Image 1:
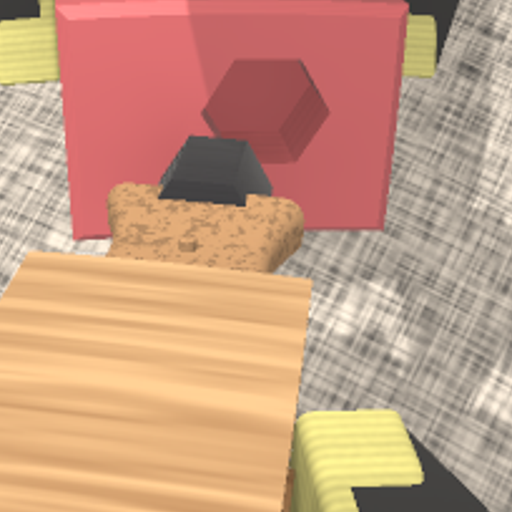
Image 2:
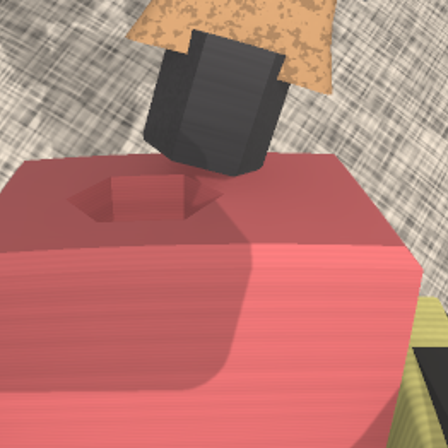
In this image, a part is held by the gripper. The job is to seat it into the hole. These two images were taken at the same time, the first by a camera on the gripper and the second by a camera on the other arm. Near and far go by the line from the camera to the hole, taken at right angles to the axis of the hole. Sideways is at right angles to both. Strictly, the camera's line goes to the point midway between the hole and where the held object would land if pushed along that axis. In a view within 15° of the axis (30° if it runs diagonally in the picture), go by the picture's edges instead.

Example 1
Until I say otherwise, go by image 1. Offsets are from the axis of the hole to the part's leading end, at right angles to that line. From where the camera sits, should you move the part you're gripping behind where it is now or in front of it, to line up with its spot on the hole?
In front
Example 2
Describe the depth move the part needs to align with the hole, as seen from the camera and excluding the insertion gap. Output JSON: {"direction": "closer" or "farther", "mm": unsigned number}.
{"direction": "closer", "mm": 5.9}
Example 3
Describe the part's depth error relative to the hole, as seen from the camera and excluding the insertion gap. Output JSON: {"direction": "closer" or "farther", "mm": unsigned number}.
{"direction": "farther", "mm": 5.9}
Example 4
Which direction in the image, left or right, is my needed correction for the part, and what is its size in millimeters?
Right, 9.8 mm
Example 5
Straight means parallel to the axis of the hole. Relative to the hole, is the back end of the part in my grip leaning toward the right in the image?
No
